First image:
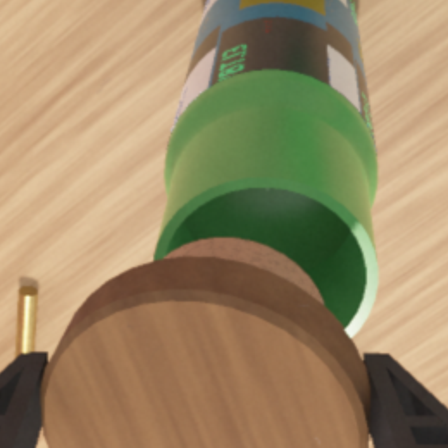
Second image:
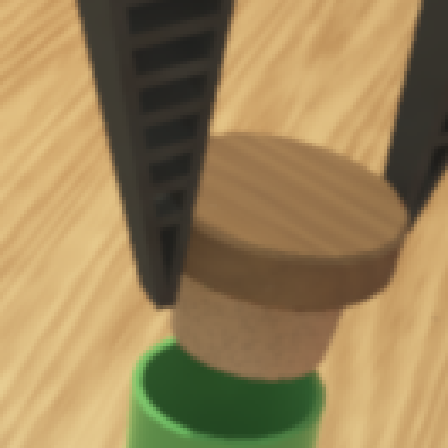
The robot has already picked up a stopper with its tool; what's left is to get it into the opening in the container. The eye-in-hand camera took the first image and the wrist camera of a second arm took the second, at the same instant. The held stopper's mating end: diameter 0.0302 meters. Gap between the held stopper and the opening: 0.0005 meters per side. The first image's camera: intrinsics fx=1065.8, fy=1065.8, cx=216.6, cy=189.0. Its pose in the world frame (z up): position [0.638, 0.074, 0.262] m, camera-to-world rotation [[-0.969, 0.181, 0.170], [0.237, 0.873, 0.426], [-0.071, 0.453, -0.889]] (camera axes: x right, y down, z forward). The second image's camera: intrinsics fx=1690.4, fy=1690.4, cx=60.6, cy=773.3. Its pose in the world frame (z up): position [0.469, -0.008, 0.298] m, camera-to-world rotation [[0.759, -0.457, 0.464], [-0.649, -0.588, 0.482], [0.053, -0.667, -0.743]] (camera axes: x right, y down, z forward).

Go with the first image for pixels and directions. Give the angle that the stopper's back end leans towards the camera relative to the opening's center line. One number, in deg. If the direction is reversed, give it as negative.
0
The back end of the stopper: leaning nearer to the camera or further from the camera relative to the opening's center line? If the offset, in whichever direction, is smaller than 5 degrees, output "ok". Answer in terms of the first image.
ok
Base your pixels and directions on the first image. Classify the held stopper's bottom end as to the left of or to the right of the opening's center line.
left
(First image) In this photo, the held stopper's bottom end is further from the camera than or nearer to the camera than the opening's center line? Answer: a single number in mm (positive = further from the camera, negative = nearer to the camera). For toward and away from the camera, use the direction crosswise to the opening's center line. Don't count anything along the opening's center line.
3
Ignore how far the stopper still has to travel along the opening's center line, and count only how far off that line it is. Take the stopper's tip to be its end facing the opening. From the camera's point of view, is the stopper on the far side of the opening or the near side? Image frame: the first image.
The far side
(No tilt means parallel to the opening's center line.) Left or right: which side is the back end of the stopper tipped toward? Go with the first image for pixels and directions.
Left
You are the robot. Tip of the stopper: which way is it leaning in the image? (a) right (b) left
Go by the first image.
a
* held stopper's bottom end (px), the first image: (232, 321)
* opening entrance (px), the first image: (264, 278)
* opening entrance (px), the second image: (229, 385)
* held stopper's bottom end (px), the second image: (248, 333)
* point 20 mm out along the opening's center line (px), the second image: (244, 285)
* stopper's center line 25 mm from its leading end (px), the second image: (282, 200)
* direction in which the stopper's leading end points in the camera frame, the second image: [-0.15, 0.69, 0.71]
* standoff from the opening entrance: 8 mm
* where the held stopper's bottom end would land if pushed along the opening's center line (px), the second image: (242, 371)
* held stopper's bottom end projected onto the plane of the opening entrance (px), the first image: (235, 293)
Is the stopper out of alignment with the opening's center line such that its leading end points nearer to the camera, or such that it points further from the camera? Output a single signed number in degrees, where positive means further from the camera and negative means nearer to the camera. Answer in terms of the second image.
-3
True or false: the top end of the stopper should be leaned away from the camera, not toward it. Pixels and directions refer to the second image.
False
